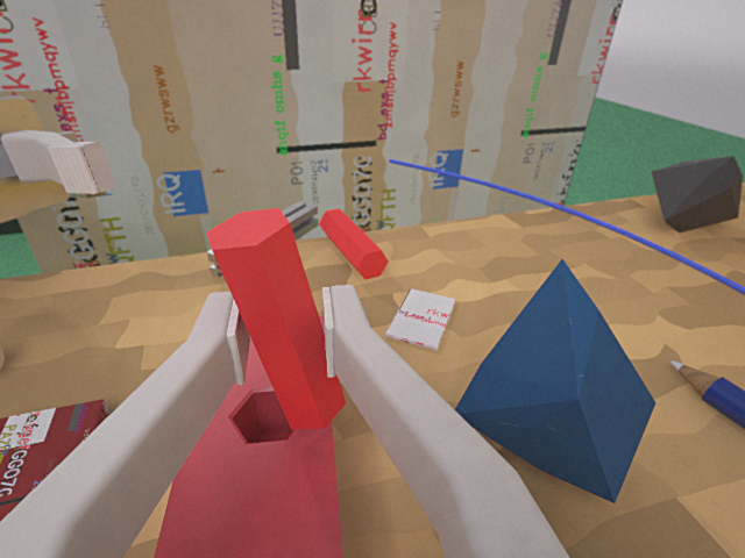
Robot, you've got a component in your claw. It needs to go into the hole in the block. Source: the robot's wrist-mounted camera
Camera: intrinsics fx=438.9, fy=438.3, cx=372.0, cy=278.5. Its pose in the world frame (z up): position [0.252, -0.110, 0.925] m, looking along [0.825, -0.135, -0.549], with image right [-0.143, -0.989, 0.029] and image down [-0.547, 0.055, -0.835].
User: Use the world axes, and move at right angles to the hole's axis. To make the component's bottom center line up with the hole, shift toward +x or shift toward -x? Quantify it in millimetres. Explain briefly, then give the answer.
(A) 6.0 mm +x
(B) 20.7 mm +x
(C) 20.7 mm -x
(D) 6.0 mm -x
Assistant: Move to the right ≈ -13.8 mm, along [0.09, -1.00, 0.00]
Move further from the camera ≈ 7.2 mm, along [1.00, 0.09, 0.00]
x: -13.8 × 0.09 + 7.2 × 1.0 = 6.0 mm
So: A

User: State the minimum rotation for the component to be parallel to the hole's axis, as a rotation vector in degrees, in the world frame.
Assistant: [12, 0, 0]

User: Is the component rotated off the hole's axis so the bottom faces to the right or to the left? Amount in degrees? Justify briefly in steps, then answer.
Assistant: Bottom at [314, 404]
50 mm back along its center line: [262, 267]
If it were straight, that would be at [304, 262]
The difference has a component of 42.7 px to the left
At about 4.3 px/mm, that's 42.7 / 4.3 = 9.9 mm
Its top leans asin(9.9 / 50) = 11° that way, so its bottom points to the right
So: right, 11°

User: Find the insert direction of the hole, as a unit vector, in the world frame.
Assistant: [0.00, 0.00, -1.00]

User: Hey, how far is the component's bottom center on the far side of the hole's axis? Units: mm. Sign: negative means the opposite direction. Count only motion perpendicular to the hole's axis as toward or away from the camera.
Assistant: -7.2

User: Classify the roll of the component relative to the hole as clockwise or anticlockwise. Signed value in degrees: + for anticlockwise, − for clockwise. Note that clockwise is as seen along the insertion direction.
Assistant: -14

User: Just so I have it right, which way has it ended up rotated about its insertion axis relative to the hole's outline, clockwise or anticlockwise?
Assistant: Clockwise

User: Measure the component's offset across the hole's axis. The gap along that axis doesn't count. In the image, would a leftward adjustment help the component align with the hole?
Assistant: Yes

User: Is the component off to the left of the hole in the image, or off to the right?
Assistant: It's off to the right.

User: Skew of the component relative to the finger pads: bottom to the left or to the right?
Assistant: right
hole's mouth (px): [269, 412]
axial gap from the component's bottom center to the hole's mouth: 8.7 mm
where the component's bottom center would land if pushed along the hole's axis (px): [315, 423]
